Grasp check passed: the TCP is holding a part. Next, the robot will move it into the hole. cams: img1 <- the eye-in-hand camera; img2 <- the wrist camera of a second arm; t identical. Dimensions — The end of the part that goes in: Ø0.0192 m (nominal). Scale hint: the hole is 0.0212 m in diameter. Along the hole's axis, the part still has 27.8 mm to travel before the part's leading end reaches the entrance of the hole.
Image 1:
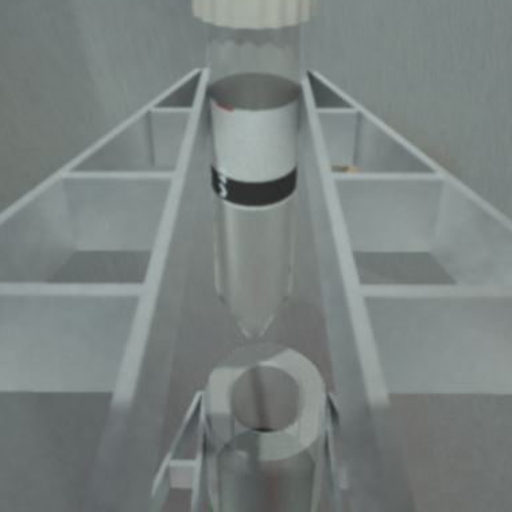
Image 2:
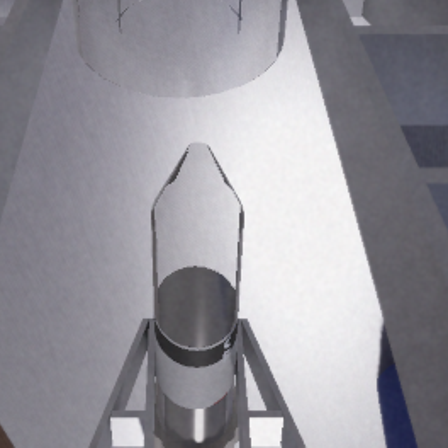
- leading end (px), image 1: (253, 331)
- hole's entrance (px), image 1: (265, 394)
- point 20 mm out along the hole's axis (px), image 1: (266, 347)
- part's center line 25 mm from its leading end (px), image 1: (253, 259)
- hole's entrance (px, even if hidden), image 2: (179, 28)
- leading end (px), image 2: (198, 151)
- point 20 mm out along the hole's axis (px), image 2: (179, 115)
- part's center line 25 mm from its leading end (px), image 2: (197, 238)
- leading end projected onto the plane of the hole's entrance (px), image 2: (200, 33)
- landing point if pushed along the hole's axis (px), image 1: (253, 399)

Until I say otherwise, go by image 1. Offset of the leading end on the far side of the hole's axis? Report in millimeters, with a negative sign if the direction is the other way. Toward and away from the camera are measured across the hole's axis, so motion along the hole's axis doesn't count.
-2

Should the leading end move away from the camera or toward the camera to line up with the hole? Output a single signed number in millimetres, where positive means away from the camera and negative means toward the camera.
2

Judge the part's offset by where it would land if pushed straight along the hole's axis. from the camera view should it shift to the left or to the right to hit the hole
to the right

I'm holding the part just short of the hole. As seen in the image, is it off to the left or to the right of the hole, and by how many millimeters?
To the left, 4 mm

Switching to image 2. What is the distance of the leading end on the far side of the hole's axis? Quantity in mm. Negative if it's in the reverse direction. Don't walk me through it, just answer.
-1

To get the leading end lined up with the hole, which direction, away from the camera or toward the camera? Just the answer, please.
away

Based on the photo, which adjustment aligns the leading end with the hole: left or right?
left

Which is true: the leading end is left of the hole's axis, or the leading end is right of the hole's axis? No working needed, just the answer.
right
